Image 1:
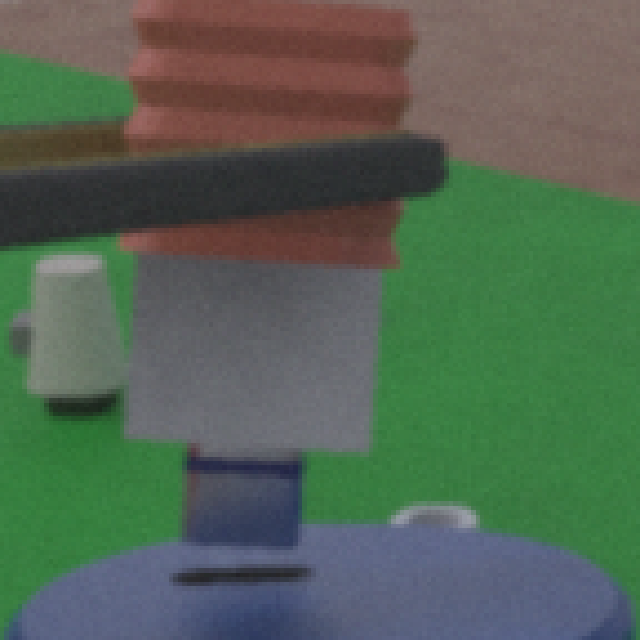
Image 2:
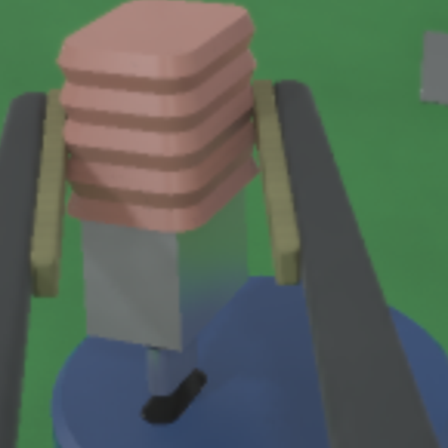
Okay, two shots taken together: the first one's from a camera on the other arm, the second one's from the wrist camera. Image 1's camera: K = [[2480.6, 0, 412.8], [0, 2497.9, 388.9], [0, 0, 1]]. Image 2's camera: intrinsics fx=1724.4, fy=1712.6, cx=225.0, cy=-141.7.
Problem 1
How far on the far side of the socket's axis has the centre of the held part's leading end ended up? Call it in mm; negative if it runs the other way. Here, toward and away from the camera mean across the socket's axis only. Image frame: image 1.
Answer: 0.0
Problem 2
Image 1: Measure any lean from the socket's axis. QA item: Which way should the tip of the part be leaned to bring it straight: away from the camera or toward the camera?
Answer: The tip should be leaned 3.3° away from the camera.
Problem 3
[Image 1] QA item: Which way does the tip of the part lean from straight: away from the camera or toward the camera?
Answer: The tip leans 3.3° toward the camera.
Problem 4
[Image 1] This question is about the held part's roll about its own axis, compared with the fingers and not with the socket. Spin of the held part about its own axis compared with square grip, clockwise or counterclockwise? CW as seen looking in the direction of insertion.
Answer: Clockwise
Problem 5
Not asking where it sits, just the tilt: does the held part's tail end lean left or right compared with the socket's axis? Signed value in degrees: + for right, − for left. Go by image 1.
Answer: 6.6
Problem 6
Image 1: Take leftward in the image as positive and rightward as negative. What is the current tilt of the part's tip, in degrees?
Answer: 6.6°
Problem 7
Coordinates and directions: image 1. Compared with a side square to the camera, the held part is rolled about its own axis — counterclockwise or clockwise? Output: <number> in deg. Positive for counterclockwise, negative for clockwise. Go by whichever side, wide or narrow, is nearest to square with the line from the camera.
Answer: 1.4
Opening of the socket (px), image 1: (241, 575)
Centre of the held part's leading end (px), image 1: (239, 544)
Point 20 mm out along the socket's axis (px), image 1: (228, 313)
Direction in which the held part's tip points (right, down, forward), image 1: [-0.08, 0.99, 0.14]
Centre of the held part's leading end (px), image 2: (173, 377)
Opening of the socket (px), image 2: (174, 395)
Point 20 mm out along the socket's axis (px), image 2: (167, 237)
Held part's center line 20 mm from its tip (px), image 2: (165, 207)
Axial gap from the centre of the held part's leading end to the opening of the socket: 2.4 mm
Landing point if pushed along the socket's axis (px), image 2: (174, 396)
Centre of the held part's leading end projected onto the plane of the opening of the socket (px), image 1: (240, 575)
